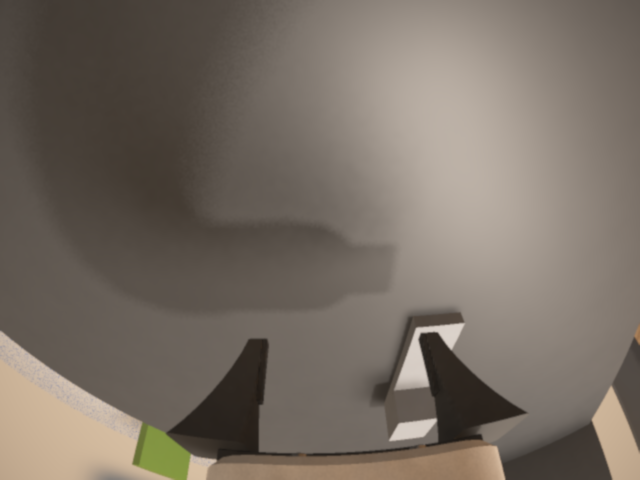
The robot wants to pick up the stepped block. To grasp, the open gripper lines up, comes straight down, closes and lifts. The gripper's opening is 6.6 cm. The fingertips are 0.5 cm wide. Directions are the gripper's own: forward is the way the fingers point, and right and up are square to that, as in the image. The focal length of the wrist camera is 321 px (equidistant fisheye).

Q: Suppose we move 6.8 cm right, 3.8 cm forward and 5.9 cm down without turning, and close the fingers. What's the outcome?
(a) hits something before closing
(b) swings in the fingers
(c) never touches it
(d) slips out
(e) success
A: e

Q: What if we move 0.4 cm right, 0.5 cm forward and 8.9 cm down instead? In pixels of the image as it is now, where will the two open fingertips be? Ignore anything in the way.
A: (293, 408) and (393, 404)

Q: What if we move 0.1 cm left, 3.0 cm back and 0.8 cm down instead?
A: (262, 411) and (426, 403)

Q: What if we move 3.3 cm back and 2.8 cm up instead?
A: (246, 377) and (458, 367)
